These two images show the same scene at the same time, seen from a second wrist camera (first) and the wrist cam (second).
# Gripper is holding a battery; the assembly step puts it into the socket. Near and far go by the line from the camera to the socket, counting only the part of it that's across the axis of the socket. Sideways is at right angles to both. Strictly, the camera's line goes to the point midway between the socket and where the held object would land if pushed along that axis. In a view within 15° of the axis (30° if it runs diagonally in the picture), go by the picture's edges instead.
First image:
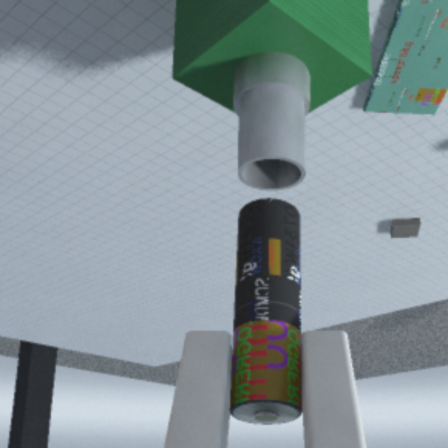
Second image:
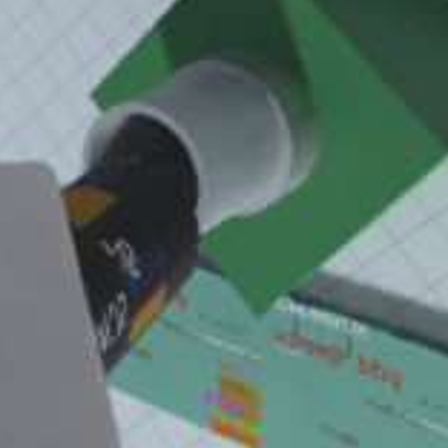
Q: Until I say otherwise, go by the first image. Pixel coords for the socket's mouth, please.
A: [271, 174]
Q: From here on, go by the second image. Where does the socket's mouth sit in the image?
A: [142, 177]
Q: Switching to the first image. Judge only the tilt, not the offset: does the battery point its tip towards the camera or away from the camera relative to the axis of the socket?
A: Away
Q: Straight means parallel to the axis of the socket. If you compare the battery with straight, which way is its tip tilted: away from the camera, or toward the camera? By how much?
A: Away from the camera, 11 degrees
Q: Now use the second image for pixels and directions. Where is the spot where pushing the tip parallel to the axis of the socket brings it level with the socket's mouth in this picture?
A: [205, 186]
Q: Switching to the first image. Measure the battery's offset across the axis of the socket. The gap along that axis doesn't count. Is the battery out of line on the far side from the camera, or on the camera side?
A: On the camera side, 12.0 mm.
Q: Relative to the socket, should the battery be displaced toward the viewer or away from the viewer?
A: Away from the viewer
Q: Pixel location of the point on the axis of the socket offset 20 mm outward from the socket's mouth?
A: [271, 224]
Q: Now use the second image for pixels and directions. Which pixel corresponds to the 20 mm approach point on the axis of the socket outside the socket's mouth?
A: [78, 210]
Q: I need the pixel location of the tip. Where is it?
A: [134, 227]
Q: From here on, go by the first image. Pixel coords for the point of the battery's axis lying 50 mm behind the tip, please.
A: [266, 350]
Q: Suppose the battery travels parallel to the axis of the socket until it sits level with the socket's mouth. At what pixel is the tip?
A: [269, 157]
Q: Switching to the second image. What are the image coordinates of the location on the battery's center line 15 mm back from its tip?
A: [96, 262]
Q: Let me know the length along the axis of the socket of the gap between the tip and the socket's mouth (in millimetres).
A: 22.8 mm
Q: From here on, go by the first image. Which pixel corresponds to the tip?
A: [269, 216]
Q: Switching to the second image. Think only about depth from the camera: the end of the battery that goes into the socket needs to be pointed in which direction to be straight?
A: Toward the camera
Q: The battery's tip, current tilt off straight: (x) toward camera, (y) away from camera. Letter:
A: y
